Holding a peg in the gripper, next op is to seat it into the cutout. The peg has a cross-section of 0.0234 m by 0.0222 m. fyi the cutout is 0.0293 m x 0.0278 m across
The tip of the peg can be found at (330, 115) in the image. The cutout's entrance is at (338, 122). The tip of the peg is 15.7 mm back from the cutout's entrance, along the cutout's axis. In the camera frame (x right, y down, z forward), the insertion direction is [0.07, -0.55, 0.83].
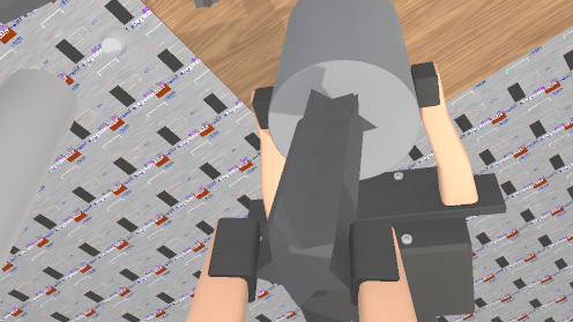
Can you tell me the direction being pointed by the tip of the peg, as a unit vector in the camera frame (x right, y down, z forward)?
[0.15, -0.46, 0.88]
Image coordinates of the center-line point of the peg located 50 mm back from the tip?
(311, 214)
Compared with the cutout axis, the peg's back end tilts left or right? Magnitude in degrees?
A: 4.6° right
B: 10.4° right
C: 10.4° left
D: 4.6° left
D
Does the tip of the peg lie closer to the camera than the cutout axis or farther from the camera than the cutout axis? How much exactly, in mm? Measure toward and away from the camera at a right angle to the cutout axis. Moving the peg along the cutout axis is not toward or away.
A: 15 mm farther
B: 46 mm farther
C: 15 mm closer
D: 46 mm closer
C
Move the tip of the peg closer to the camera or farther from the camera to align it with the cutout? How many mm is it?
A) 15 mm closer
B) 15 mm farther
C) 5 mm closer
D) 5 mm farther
B
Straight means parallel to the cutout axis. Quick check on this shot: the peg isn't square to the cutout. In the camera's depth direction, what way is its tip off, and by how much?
Away from the camera, 5.5°
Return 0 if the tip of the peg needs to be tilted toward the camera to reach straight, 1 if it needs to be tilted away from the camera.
0
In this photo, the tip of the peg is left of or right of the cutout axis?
Left
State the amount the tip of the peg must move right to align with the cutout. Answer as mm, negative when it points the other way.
3
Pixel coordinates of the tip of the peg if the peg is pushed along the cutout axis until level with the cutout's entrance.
(331, 90)
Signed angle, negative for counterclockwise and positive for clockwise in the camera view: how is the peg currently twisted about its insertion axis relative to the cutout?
11.3°
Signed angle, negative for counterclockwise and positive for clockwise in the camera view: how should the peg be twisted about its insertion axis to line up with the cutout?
-11.3°
